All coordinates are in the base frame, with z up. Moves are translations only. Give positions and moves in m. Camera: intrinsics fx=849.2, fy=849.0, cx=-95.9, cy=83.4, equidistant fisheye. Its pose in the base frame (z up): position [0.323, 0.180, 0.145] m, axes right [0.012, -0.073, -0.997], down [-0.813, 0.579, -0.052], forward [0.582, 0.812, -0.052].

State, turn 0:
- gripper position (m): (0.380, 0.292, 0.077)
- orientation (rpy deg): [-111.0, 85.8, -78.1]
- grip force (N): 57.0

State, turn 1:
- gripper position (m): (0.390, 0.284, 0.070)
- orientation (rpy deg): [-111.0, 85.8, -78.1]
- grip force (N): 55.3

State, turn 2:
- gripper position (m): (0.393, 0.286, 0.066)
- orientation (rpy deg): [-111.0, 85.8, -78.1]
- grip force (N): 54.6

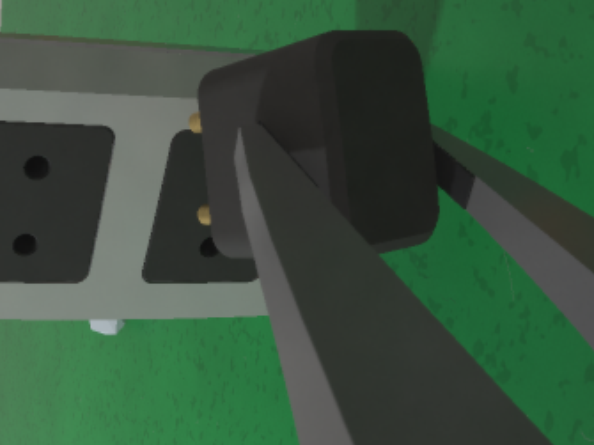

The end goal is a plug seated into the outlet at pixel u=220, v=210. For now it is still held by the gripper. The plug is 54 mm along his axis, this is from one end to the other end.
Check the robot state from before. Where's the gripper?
(0.393, 0.286, 0.066)

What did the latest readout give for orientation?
[-111.0, 85.8, -78.1]

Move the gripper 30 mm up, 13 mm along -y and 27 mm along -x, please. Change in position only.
(-0.027, -0.013, 0.030)
